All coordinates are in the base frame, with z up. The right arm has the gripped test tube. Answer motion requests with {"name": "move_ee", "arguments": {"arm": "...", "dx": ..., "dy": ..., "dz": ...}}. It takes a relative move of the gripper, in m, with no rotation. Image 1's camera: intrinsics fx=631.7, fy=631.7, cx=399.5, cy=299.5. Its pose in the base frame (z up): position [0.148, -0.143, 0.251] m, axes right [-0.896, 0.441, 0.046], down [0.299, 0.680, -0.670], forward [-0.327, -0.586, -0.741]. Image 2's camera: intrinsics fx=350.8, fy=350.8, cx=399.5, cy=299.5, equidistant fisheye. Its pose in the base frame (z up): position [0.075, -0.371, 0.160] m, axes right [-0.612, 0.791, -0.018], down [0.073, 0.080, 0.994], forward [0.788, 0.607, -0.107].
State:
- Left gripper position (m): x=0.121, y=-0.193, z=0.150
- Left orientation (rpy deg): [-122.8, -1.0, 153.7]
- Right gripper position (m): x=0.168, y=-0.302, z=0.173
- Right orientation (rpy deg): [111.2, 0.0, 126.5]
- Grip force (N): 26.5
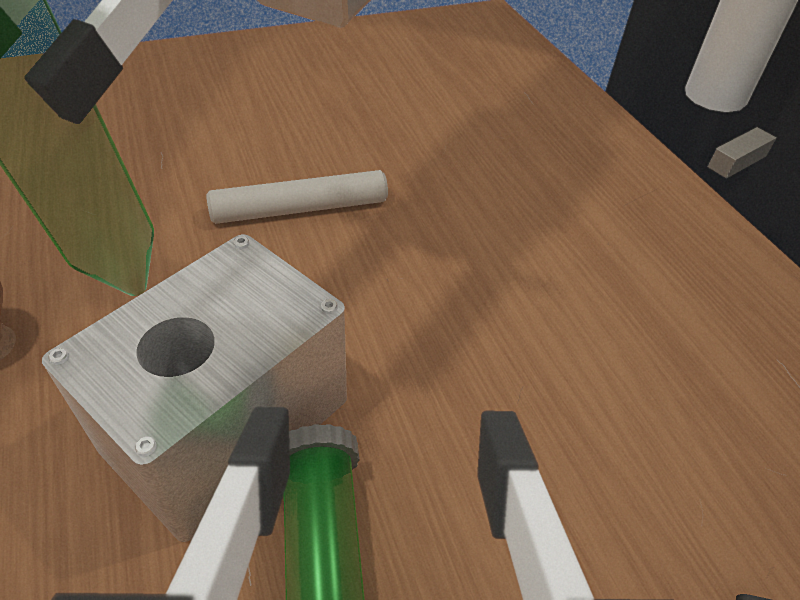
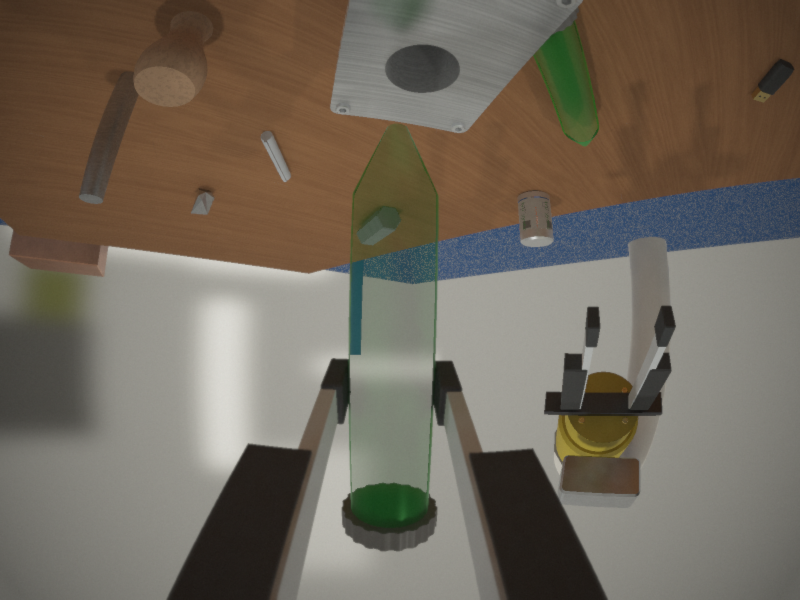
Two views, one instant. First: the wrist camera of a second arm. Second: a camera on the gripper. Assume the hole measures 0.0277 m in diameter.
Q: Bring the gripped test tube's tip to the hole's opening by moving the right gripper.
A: {"name": "move_ee", "arguments": {"arm": "right", "dx": -0.006, "dy": 0.006, "dz": -0.027}}
